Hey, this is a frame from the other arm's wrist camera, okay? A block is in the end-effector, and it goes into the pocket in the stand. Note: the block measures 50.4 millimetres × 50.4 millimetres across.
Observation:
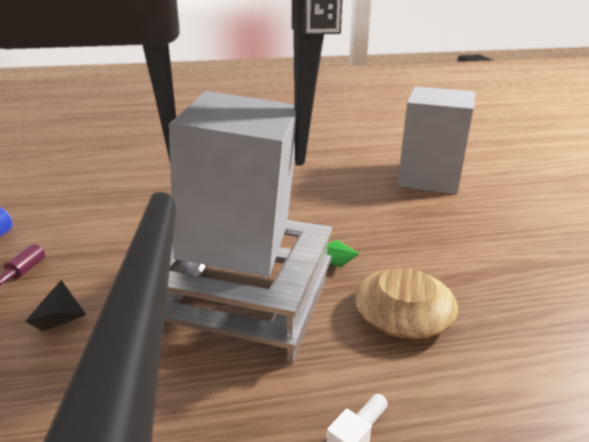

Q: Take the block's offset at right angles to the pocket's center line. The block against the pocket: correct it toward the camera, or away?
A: toward the camera
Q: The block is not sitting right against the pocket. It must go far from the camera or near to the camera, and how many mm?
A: Near to the camera, by 4 mm.
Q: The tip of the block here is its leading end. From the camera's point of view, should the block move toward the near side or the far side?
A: Toward the near side.
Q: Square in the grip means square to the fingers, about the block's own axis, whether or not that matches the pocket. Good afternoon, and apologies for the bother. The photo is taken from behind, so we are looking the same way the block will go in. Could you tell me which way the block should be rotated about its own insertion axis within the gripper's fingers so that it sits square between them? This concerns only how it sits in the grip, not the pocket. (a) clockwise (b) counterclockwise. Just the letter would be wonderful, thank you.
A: b
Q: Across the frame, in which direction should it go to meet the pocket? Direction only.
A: right
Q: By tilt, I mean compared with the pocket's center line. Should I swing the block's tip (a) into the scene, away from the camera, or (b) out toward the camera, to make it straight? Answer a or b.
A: b
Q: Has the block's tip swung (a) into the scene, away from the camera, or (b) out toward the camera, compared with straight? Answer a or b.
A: a
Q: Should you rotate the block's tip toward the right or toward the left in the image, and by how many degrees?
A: Toward the right, 5.7°
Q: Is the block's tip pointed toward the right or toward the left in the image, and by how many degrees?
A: Toward the left, 5.7°
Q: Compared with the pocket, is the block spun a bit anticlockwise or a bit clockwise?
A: anticlockwise
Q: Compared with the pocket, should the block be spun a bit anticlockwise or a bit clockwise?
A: clockwise
